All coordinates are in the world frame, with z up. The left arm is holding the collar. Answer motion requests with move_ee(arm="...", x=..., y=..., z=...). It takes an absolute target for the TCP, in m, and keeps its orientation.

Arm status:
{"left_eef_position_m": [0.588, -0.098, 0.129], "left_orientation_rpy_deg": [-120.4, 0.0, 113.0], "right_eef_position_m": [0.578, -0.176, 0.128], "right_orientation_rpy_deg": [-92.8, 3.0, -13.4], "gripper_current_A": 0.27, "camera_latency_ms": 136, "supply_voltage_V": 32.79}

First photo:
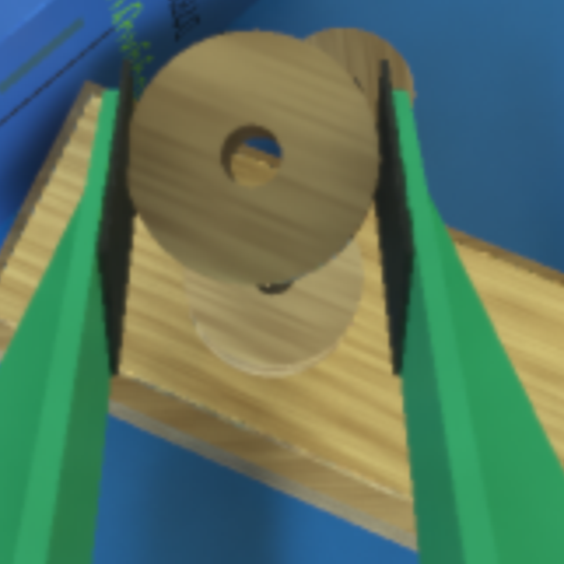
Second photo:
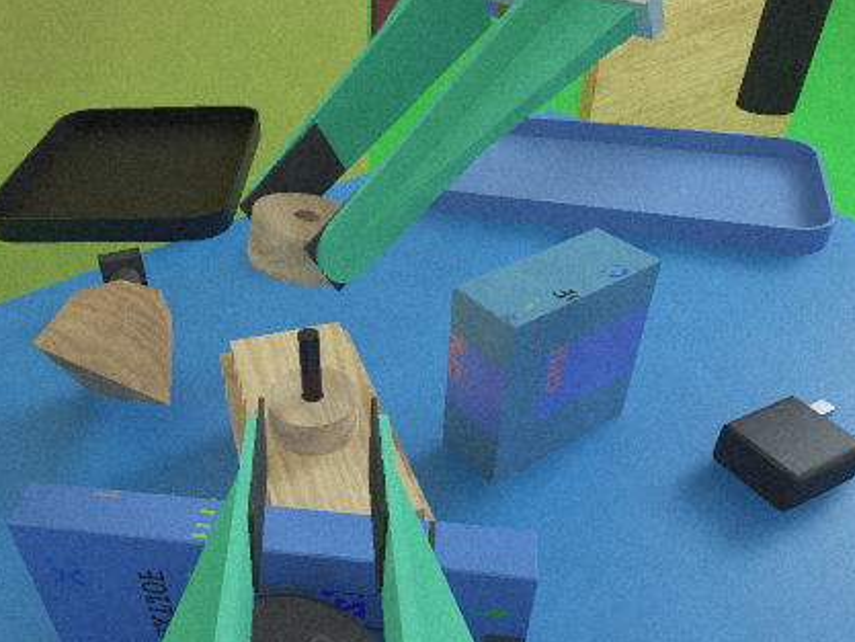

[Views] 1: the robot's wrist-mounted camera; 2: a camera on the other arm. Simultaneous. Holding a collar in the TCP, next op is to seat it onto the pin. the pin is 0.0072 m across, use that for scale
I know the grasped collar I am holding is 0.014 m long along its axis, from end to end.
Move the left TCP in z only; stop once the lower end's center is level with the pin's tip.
move_ee(arm="left", x=0.588, y=-0.098, z=0.099)
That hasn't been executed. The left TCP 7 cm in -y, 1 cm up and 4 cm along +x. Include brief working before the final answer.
Now at [0.588, -0.098, 0.129]
Move by [0.040, -0.070, 0.010]
x: 0.588 + 0.040 = 0.628
y: -0.098 - 0.070 = -0.168
z: 0.129 + 0.010 = 0.139
So: move_ee(arm="left", x=0.628, y=-0.168, z=0.139)
